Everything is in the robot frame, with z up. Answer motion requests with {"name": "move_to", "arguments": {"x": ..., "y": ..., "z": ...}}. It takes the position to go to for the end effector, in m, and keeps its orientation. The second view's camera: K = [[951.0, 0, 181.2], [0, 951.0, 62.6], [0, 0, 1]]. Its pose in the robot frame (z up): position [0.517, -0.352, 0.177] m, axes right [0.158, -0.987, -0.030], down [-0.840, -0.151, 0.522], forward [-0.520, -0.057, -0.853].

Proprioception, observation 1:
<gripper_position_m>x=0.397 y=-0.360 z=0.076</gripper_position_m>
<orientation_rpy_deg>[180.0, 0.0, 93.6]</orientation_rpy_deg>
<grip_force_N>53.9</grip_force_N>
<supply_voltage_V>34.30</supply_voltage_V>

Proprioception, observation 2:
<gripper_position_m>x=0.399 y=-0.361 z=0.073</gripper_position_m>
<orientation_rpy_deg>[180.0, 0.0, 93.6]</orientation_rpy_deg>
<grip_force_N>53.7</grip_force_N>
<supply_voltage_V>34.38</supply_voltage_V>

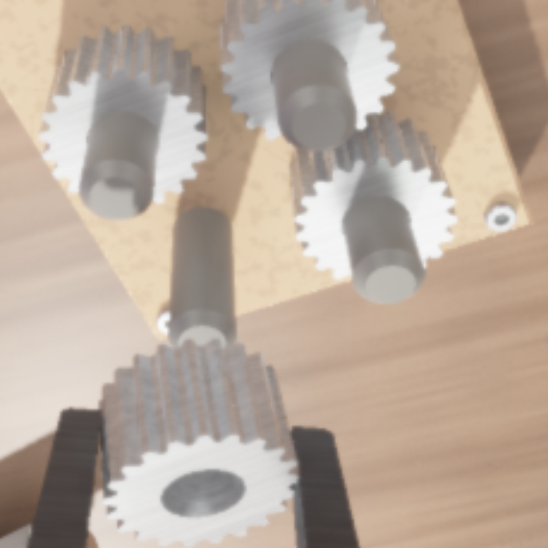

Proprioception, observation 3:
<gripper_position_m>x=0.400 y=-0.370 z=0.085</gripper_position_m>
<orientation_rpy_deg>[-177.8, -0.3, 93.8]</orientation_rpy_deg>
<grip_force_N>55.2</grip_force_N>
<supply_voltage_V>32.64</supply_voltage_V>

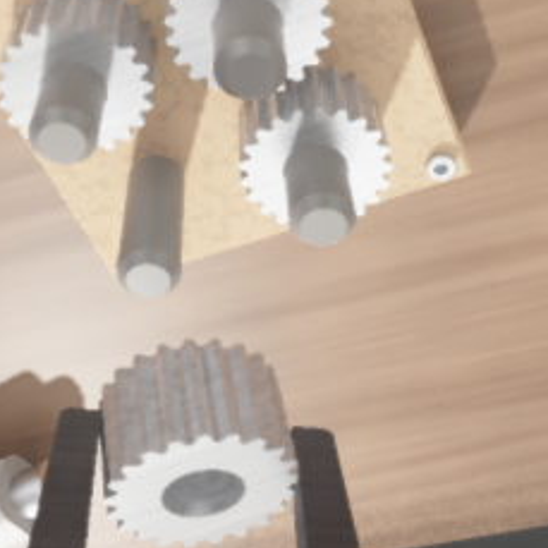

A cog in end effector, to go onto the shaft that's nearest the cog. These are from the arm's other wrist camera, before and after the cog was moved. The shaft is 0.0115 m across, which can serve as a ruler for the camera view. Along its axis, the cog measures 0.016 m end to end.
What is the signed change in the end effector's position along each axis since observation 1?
x=0.003 y=-0.010 z=0.009
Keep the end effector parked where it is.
{"name": "move_to", "arguments": {"x": 0.400, "y": -0.370, "z": 0.085}}
